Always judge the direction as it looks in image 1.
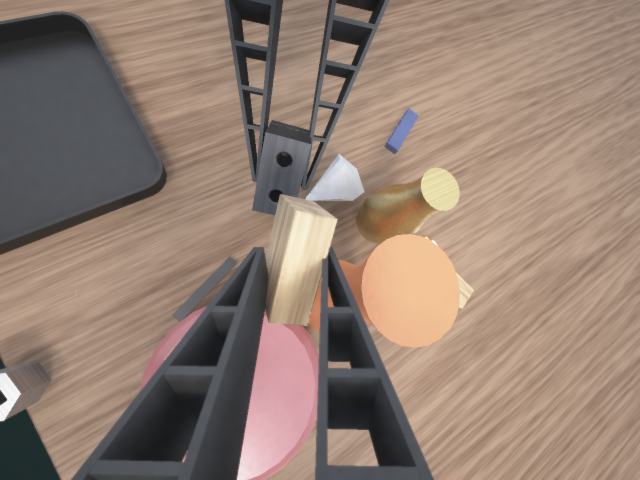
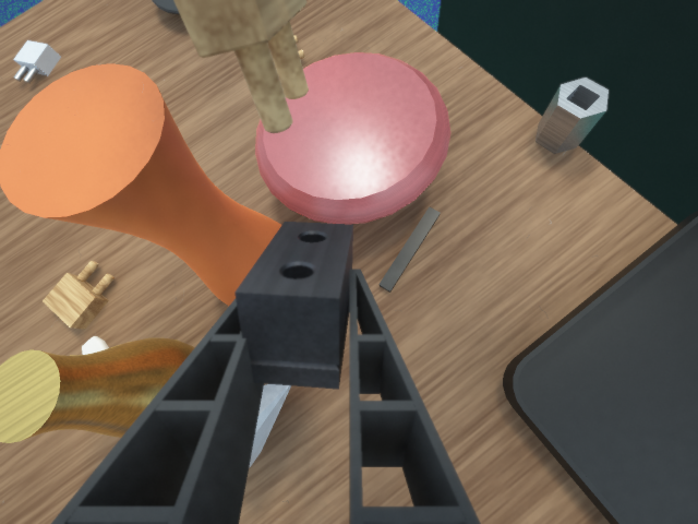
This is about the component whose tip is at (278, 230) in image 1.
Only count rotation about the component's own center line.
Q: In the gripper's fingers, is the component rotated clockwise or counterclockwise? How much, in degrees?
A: clockwise, 16 degrees
